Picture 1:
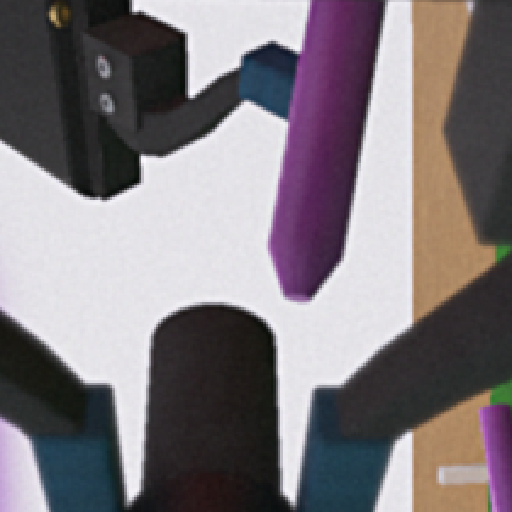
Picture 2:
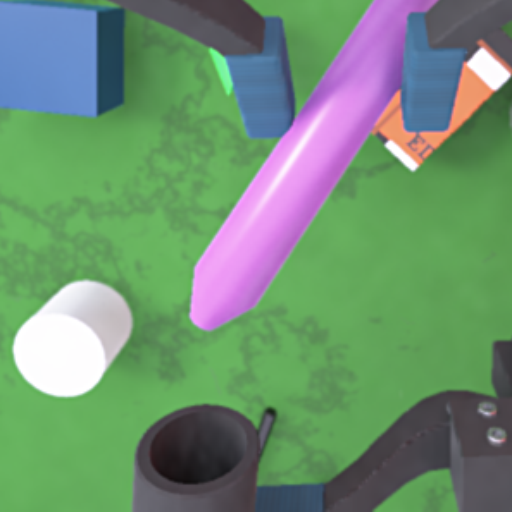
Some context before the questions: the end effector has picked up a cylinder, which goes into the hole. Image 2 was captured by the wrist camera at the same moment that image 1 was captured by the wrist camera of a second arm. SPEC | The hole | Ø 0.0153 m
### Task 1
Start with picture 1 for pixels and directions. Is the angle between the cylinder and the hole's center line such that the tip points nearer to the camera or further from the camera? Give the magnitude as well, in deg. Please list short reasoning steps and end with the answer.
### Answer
Tip at [297, 298]
30 mm back along its center line: [327, 124]
If it were straight, that would be at [290, 178]
The difference has a component of 66.7 px nearer to the camera
At about 4.85 px/mm, that's 66.7 / 4.85 = 13.8 mm
Its tail end leans asin(13.8 / 30) = 27° that way, so its tip points further from the camera
So: 27° further
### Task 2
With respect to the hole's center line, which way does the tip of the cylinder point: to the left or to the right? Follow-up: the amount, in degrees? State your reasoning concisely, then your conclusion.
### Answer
Tip at [297, 298]
30 mm back along its center line: [327, 124]
If it were straight, that would be at [290, 178]
The difference has a component of 33.0 px to the right
At about 5.69 px/mm, that's 33.0 / 5.69 = 5.8 mm
Its tail end leans asin(5.8 / 30) = 11° that way, so its tip points to the left
So: 11° left
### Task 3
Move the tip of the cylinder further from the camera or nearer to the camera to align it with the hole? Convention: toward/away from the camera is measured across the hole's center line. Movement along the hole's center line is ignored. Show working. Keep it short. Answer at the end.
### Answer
Picture 1: tip at [297, 298], hole at [213, 344]
Picture 2: tip at [202, 321], hole at [199, 444]
Let g be the gap along the axis, d the offset away from picture 1's camera, and s the offset to the right in picture 1
s ≈ 13.5 mm
In picture 1 it looks 7.7 mm out along the axis: 0.77 g - 0.64 d + 0.05 s = 7.7
In picture 2 it looks -0.9 mm across the axis (right is positive): -0.96 d + 0.26 s = -0.9
Solving: g = 12.9 mm, d = 4.6 mm
So: Nearer
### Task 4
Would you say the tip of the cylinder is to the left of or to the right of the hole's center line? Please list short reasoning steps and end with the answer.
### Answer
Tip at [297, 298], hole at [213, 344]
Gap along the axis ≈ 13.1 mm
Pushed straight in, it lands at [300, 360]
Its miss has a component of 86.9 px to the right
Scale that way ≈ 6.42 px/mm
Offset = 86.9 / 6.42 = 13.5 mm
So: Right
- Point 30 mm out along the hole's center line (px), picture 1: [215, 210]
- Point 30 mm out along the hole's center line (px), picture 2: [210, 272]
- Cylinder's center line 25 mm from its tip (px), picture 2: [278, 206]
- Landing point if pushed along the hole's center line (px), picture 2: [198, 386]
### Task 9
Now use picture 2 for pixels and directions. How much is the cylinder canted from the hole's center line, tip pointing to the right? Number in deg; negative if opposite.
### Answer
-30
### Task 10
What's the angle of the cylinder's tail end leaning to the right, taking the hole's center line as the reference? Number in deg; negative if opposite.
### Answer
30
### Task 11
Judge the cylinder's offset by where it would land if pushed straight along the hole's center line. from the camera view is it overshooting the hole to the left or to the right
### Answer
to the left
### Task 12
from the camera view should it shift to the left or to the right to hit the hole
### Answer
to the right
